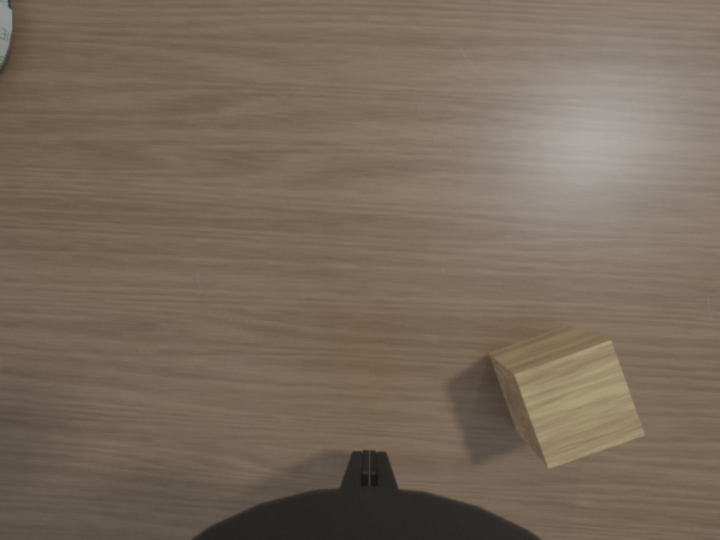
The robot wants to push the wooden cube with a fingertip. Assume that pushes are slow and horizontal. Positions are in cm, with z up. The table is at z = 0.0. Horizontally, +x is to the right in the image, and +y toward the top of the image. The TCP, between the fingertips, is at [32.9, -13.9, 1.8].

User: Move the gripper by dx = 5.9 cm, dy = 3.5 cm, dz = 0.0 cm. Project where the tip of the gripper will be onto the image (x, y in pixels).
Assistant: [551, 366]

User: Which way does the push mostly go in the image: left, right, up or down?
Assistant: right

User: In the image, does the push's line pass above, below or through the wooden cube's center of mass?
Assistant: Above it

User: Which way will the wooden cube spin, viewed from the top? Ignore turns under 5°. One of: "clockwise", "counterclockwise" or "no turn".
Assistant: clockwise

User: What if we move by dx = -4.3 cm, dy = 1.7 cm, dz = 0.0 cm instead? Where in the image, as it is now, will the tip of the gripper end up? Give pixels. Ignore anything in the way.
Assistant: [238, 421]

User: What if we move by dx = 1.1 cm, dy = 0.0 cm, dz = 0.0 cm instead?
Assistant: [401, 472]
